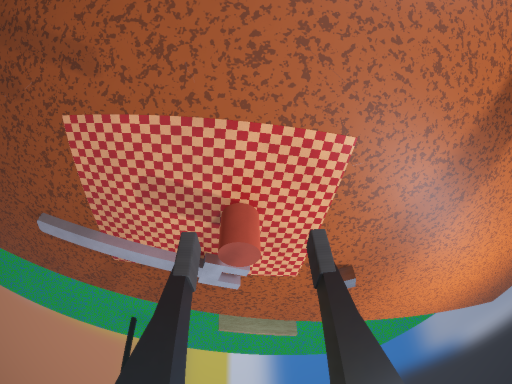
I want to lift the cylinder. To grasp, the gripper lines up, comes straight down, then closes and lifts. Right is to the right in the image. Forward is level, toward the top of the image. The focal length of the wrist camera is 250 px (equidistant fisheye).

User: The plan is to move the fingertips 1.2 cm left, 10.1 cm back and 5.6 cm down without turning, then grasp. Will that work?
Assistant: No
